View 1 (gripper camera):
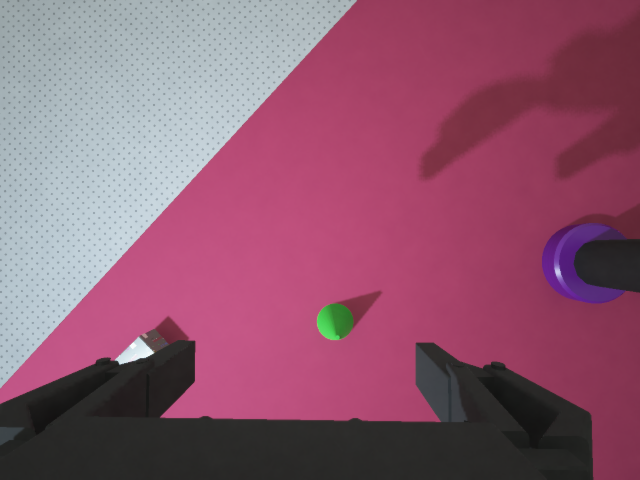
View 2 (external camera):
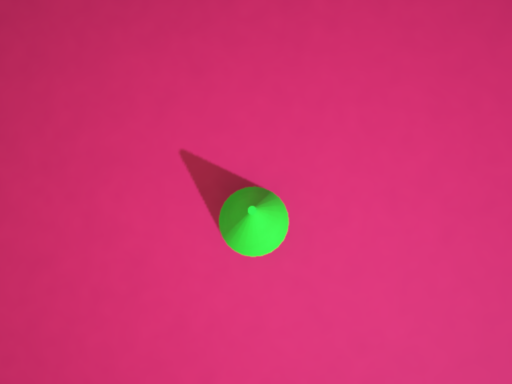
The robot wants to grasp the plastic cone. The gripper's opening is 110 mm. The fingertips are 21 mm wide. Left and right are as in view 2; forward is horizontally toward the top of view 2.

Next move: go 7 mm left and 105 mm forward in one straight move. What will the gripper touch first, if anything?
Nothing
